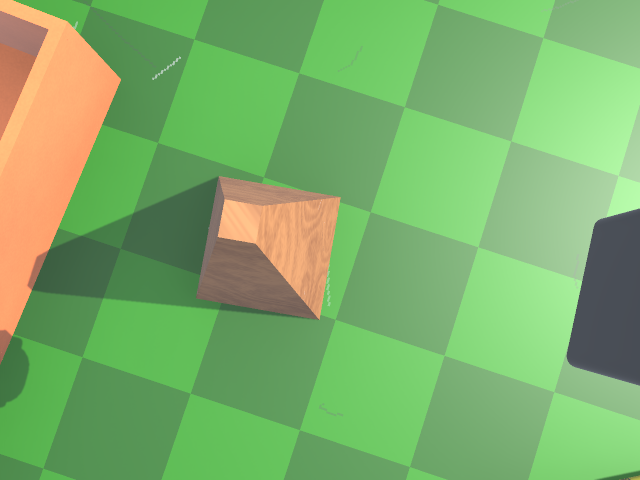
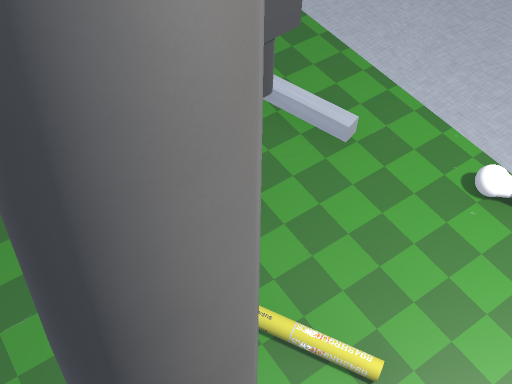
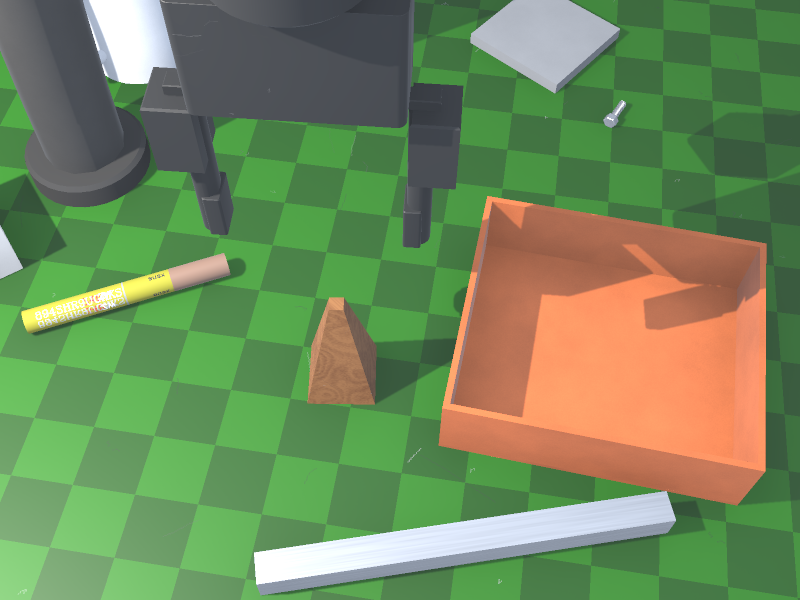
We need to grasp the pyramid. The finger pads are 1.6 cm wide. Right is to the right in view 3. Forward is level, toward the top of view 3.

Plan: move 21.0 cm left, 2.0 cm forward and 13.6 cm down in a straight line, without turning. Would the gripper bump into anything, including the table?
No
